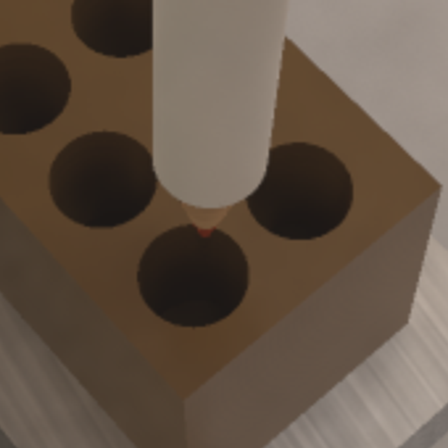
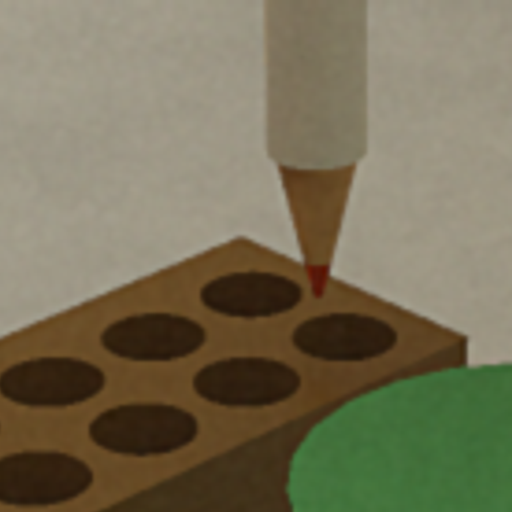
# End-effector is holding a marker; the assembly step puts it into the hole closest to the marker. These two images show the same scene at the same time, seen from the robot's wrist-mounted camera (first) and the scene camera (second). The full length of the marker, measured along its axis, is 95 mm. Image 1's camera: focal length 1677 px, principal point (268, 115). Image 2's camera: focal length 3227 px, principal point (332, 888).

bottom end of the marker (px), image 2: (318, 295)
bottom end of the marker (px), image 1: (204, 232)
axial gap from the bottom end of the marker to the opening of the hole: 6.1 mm
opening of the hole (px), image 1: (193, 274)
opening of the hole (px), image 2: (344, 337)
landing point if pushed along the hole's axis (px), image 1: (205, 250)
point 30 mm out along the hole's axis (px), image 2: (344, 147)

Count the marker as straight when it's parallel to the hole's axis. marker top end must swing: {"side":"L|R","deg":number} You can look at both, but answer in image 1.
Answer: {"side":"L","deg":2.4}

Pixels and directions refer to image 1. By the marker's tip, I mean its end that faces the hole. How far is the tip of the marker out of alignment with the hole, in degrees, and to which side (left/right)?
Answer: 2.4 degrees, left
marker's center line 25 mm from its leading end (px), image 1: (210, 146)

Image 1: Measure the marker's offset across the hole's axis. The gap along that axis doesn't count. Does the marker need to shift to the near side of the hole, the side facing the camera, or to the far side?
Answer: near

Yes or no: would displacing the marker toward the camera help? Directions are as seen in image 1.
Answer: Yes
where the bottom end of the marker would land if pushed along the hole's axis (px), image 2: (318, 332)
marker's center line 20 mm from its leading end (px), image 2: (316, 167)
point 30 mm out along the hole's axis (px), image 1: (189, 177)

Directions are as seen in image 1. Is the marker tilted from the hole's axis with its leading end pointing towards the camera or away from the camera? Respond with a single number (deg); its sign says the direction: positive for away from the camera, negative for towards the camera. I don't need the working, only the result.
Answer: 0.0
